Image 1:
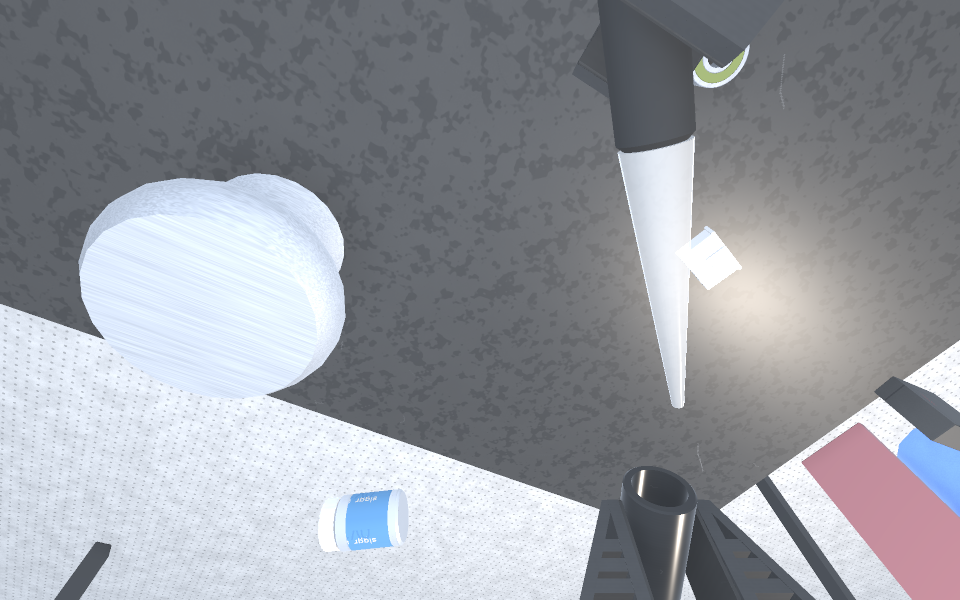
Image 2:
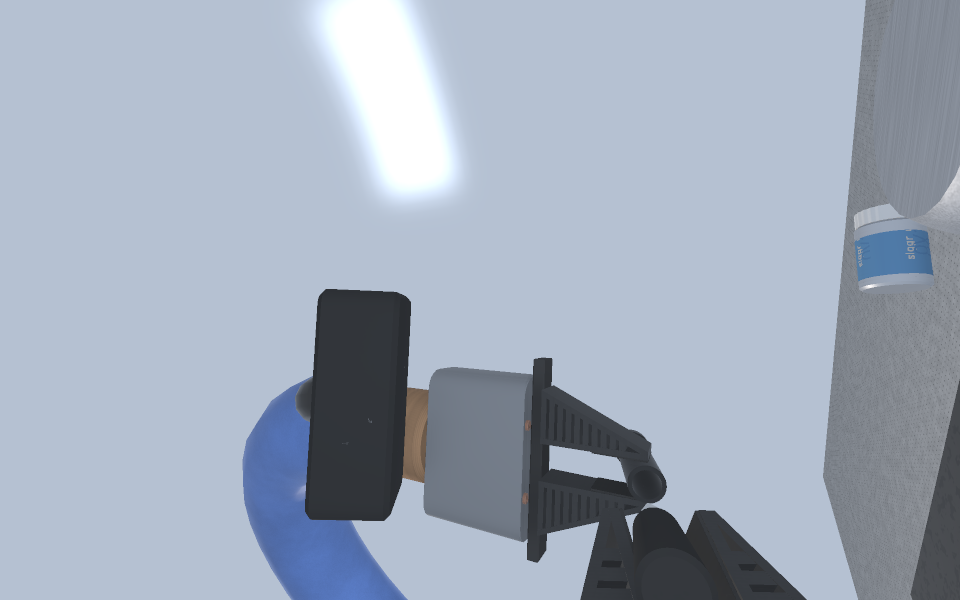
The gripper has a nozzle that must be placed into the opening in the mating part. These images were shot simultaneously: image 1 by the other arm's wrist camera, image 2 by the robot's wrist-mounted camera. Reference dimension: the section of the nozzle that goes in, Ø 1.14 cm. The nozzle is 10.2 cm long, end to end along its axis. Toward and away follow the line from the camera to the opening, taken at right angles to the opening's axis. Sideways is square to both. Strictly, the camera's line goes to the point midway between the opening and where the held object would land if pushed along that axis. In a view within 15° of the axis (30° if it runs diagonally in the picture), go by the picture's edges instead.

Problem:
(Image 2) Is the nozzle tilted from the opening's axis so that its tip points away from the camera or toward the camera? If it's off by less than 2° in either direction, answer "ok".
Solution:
away
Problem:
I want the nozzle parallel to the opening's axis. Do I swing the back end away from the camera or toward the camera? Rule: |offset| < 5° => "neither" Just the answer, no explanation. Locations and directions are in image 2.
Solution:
away
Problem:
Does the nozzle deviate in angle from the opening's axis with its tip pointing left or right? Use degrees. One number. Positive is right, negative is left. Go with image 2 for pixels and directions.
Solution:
0.2
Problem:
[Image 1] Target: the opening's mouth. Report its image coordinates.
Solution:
(659, 487)
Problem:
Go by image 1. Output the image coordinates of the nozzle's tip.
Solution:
(677, 404)
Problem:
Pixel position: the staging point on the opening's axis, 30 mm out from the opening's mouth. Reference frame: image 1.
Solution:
(676, 364)
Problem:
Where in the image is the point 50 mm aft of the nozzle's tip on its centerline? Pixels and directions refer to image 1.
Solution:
(655, 154)
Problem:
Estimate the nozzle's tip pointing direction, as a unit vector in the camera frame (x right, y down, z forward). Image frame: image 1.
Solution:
[0.25, 0.90, 0.37]
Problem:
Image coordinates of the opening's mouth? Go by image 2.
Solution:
(646, 484)
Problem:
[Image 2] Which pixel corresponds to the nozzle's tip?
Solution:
(648, 506)
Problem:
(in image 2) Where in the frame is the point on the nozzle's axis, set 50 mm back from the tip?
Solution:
(656, 531)
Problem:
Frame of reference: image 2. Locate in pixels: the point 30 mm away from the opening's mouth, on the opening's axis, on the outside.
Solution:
(660, 515)
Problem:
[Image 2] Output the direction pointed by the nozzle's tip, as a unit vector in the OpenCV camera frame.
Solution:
[0.32, 0.31, 0.90]
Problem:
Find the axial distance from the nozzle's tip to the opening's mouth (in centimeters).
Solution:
2.23 cm
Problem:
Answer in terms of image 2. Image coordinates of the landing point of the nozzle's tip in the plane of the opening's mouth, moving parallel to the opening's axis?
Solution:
(640, 484)
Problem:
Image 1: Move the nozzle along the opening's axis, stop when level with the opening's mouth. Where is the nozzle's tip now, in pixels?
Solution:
(664, 495)
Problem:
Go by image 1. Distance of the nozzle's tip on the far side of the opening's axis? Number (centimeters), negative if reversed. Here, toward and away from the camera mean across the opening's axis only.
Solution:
-0.22
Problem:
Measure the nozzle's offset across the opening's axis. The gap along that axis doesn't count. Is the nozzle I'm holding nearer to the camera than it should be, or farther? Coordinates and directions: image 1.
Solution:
It's nearer than it should be.
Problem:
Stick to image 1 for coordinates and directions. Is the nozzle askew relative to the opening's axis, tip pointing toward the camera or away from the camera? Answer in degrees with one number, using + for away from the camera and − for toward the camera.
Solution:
12.2
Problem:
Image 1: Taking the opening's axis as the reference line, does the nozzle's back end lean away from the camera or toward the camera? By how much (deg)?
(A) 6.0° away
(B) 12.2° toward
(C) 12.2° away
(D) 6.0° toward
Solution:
B
